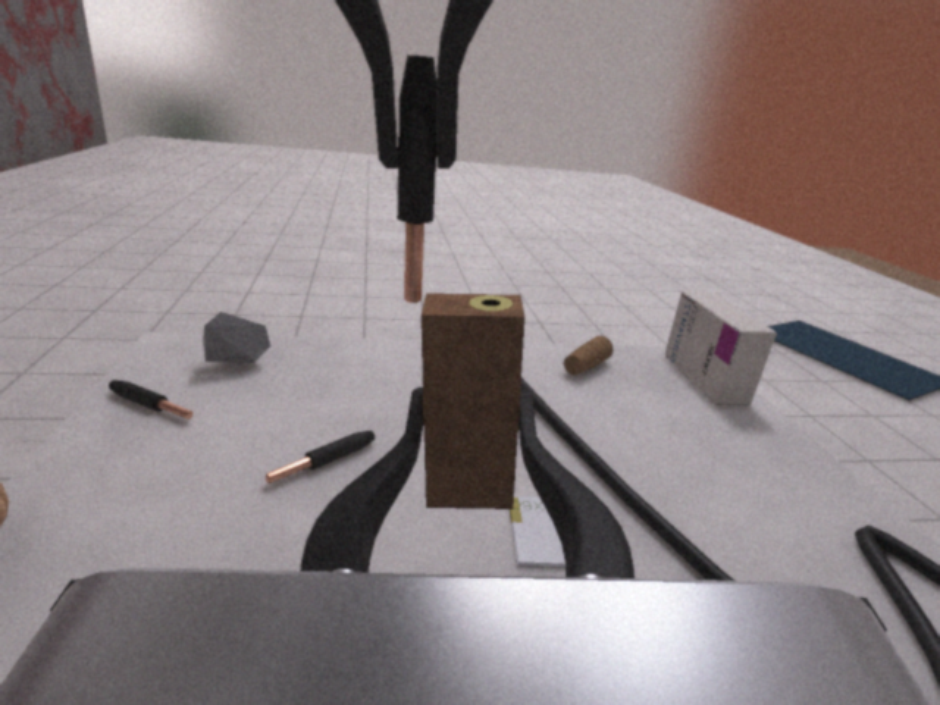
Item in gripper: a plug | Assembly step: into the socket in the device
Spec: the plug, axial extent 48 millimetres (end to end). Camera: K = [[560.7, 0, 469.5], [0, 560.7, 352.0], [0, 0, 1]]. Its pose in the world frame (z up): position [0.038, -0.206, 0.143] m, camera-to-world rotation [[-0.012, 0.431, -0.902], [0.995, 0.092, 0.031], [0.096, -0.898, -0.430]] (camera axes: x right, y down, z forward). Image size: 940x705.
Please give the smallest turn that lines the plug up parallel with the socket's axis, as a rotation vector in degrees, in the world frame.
[3, 0, 0]
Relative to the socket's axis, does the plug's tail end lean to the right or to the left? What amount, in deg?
3.5° right
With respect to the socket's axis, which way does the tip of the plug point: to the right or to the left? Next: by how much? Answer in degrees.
3.5° left
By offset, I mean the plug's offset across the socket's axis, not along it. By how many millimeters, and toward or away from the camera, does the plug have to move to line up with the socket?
4.2 mm away from the camera.
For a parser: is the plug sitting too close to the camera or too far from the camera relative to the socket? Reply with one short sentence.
It is too close to the camera.
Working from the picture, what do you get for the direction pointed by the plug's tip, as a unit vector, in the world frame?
[0.00, 0.02, -1.00]
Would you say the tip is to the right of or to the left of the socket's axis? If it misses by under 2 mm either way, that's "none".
left
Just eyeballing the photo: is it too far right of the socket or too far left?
It's too far left.
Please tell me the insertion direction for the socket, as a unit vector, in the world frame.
[-0.01, 0.08, -1.00]
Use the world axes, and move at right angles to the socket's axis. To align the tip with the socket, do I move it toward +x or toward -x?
-x
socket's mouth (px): (491, 302)
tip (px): (412, 301)
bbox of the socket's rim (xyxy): [481, 299, 500, 306]
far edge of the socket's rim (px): (490, 299)
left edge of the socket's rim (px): (481, 302)
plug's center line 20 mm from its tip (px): (415, 209)
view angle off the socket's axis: 69.3°
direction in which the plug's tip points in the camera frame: [-0.07, 0.90, 0.43]
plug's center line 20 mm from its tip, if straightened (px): (409, 209)
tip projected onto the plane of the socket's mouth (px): (412, 309)
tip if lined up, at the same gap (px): (491, 295)
